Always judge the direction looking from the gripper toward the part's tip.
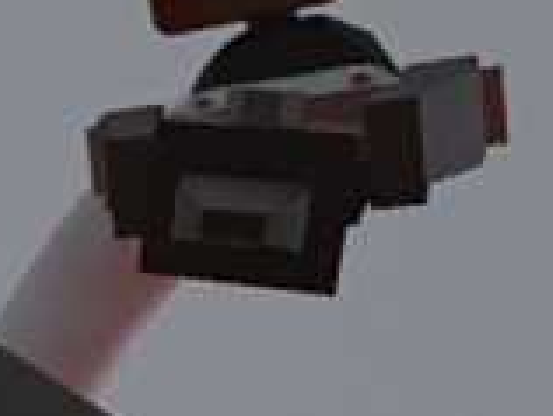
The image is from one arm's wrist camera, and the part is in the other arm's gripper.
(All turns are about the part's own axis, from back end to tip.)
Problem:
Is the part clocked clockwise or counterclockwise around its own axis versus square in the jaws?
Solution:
Counterclockwise
